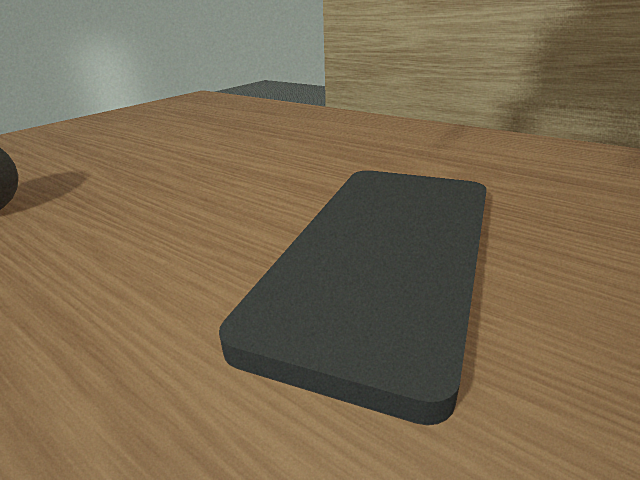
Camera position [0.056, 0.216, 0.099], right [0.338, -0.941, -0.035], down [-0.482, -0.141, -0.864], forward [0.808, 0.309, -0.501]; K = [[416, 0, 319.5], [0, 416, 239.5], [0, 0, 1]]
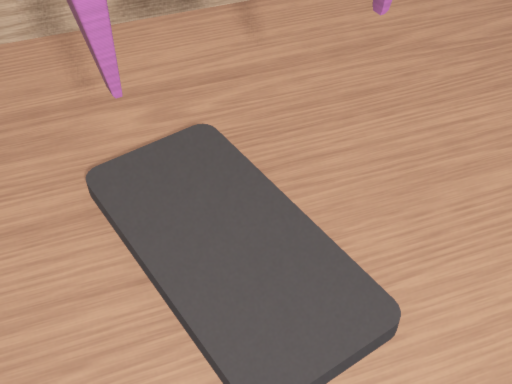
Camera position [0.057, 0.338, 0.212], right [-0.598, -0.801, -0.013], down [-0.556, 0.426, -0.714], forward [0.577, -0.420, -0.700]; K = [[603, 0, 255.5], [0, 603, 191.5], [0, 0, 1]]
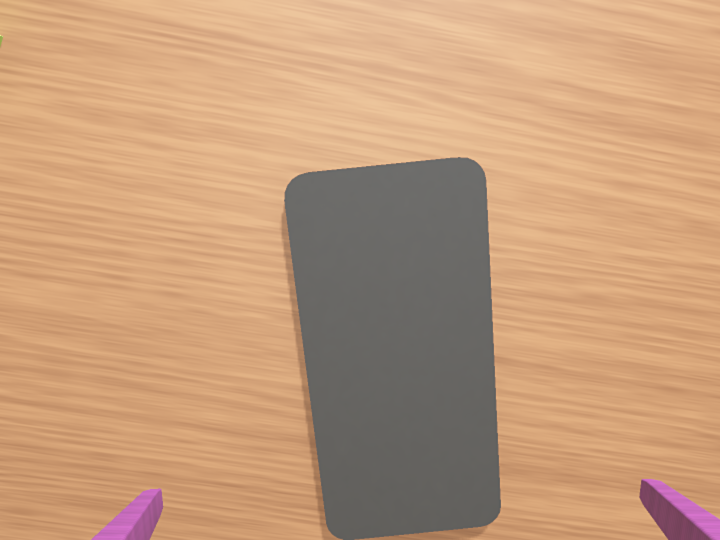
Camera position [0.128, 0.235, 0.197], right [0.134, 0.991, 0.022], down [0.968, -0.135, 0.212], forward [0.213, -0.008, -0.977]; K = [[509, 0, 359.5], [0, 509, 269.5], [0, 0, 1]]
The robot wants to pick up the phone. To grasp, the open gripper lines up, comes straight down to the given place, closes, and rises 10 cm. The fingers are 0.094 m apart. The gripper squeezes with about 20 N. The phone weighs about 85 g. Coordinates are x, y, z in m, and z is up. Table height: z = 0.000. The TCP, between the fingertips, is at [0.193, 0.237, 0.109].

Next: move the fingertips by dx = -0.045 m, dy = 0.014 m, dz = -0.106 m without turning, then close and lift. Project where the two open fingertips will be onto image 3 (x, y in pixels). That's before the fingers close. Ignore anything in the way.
[271, 208] and [518, 205]

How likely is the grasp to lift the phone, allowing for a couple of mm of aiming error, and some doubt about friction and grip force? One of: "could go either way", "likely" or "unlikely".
likely
